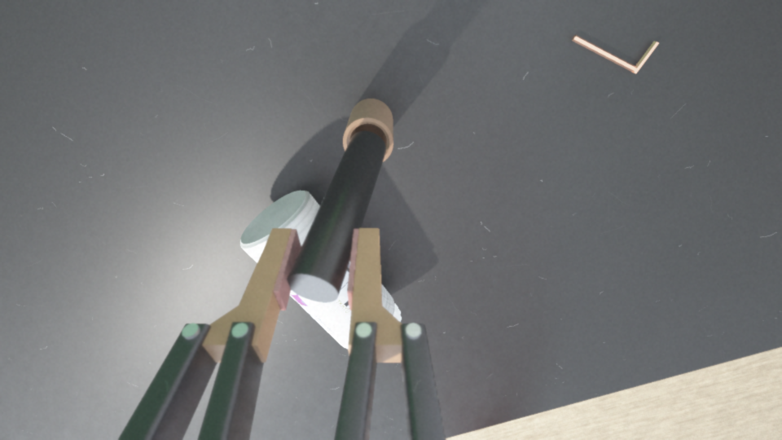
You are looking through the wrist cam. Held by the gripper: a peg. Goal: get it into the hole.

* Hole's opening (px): (368, 143)
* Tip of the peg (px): (368, 147)
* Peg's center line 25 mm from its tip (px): (356, 177)
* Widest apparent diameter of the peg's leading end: 38 px
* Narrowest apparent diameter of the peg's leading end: 29 px
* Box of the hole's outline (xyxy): [349, 124, 386, 160]
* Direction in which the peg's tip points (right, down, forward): [0.19, -0.74, 0.64]
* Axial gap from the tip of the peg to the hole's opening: 3.5 mm
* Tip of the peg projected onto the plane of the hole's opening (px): (368, 144)

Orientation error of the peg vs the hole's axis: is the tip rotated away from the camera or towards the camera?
Towards

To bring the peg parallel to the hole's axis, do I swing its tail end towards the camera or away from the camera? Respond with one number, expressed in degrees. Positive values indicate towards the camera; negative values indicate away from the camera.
17

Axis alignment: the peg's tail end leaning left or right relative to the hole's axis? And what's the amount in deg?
8 degrees left

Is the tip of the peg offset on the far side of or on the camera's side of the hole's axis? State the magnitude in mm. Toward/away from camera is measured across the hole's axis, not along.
0.9 mm to the far side
